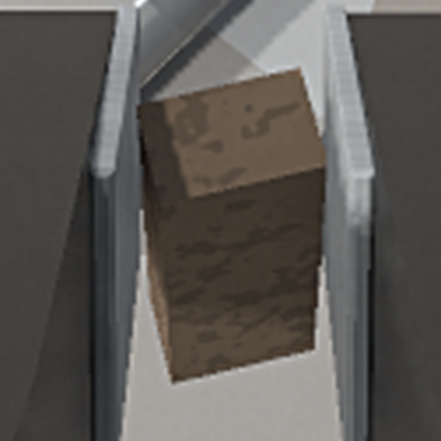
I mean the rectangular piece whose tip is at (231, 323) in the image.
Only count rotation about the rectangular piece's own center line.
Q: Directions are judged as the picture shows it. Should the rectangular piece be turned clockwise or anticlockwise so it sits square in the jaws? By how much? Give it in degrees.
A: clockwise, 14.3°
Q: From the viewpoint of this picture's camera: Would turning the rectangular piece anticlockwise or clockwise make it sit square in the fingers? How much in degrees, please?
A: clockwise, 14.3°
